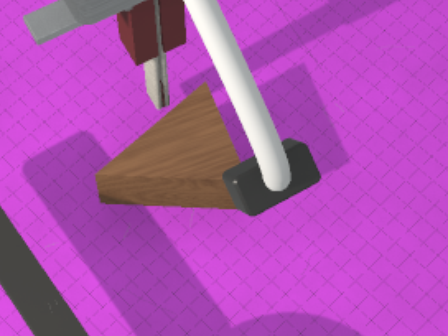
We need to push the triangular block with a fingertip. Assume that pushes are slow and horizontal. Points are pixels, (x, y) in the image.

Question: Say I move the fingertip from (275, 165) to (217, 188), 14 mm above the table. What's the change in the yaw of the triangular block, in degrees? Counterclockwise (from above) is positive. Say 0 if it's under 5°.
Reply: -19
